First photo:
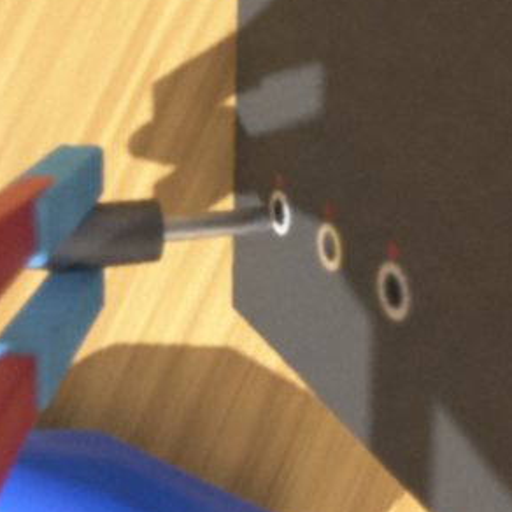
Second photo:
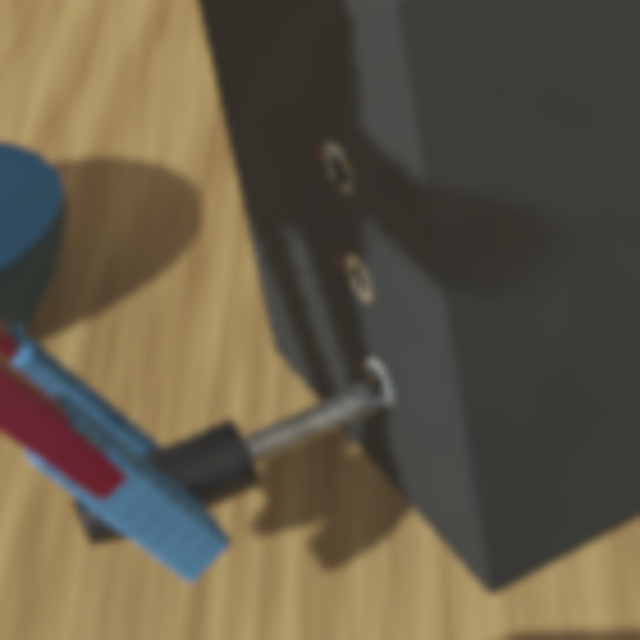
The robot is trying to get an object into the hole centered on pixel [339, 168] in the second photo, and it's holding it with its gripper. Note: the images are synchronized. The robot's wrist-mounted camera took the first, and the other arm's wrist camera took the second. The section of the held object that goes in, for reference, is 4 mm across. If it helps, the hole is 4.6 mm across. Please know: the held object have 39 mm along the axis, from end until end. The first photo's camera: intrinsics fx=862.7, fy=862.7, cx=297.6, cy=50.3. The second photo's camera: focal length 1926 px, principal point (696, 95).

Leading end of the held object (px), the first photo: (267, 219)
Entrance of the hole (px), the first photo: (393, 291)
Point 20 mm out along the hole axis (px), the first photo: (240, 318)
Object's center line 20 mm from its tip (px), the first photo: (142, 230)
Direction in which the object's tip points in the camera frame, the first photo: [0.90, 0.00, 0.44]
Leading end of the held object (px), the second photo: (372, 396)
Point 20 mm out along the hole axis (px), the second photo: (185, 228)
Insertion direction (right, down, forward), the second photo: [0.82, -0.34, 0.47]
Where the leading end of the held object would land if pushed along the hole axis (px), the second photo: (384, 391)
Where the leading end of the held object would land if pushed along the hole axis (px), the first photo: (277, 217)
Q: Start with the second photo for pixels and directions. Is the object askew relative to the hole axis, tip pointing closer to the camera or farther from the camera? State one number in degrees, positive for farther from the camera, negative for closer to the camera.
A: -1
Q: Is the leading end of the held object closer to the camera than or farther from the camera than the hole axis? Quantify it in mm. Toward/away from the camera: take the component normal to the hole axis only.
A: 19.1 mm farther
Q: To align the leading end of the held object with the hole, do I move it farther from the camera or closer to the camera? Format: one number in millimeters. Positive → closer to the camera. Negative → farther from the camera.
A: +19.1
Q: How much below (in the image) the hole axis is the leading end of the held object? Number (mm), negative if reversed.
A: +28.1
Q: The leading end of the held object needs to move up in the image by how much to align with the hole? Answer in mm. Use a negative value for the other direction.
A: +28.1
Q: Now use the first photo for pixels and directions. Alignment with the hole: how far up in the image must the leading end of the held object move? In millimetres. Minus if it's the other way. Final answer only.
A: -12.0
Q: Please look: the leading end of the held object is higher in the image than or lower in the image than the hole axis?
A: Higher
